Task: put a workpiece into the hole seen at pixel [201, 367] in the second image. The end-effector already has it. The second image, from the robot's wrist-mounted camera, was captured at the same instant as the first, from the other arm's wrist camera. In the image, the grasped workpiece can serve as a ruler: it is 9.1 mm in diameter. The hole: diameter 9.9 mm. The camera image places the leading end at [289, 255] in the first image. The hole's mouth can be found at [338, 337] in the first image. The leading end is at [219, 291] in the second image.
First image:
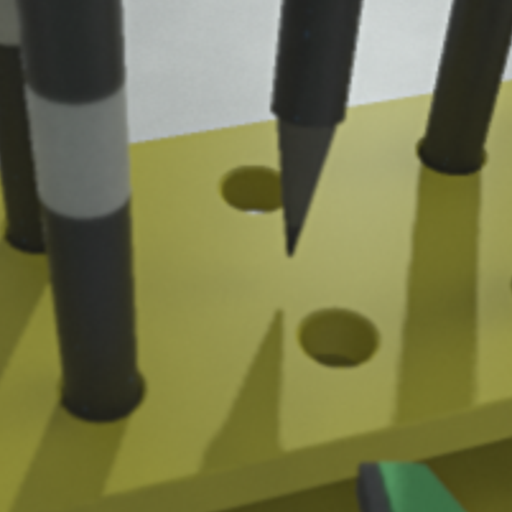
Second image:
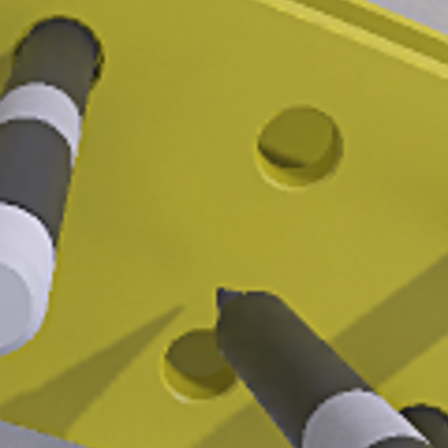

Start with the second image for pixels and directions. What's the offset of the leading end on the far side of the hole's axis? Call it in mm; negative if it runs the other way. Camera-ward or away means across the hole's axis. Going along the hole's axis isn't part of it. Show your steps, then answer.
The second image: leading end at [219, 291], hole at [201, 367]
The first image: leading end at [289, 255], hole at [338, 337]
Let g be the gap along the axis, d the offset away from the second image's camera, and s the offset to the right in the second image
s ≈ 2.9 mm
In the second image it looks -9.1 mm out along the axis: 0.42 g + 0.91 d - 0.02 s = -9.1
In the first image it looks 9.4 mm out along the axis: 0.72 g - 0.4 d + 0.56 s = 9.4
Solving: g = 4.2 mm, d = -11.9 mm
=> -11.9

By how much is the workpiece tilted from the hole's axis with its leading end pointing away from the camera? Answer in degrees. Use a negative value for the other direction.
7

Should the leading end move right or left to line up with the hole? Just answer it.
Left

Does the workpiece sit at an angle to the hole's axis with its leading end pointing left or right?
Left
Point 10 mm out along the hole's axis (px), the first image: [348, 276]
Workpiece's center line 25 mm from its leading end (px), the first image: [315, 56]
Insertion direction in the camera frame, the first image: [-0.05, 0.58, 0.82]
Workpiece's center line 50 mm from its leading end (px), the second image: [333, 418]
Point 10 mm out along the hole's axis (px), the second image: [203, 401]
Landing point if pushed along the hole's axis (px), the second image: [218, 279]
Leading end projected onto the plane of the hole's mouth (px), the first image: [287, 279]
